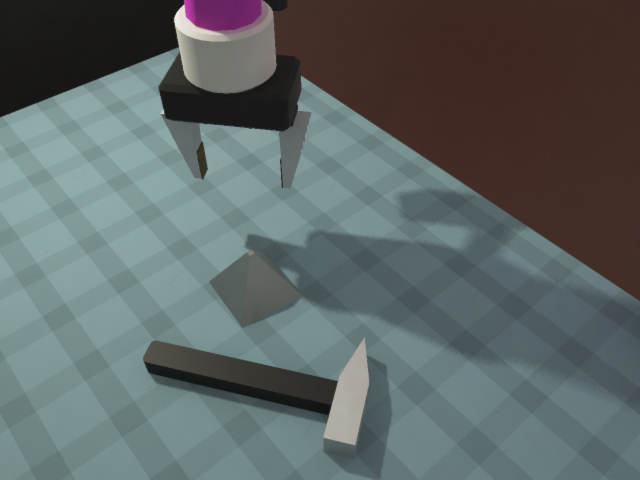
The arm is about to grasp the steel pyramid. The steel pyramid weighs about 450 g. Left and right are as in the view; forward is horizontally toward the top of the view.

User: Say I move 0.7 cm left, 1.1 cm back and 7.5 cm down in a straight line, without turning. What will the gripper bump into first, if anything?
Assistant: The table
